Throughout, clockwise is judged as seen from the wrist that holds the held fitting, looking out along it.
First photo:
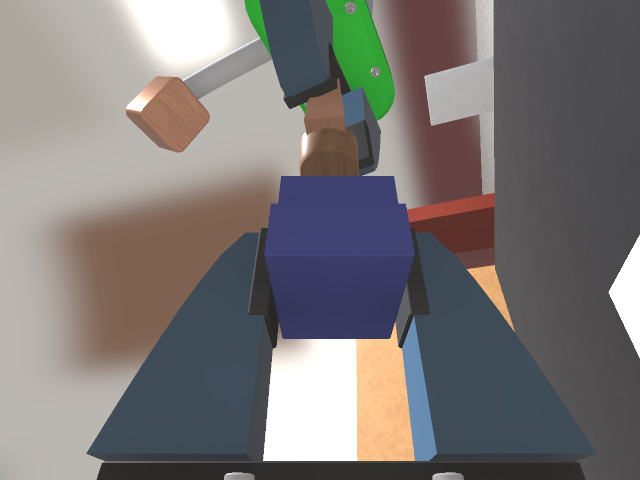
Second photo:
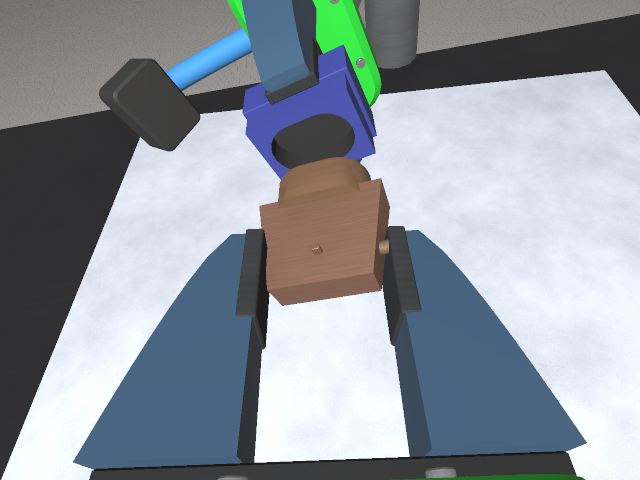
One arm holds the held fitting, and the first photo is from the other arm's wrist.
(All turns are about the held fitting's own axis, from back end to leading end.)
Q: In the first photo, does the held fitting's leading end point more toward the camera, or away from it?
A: toward
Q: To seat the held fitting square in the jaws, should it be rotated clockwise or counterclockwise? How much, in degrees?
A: 19° clockwise
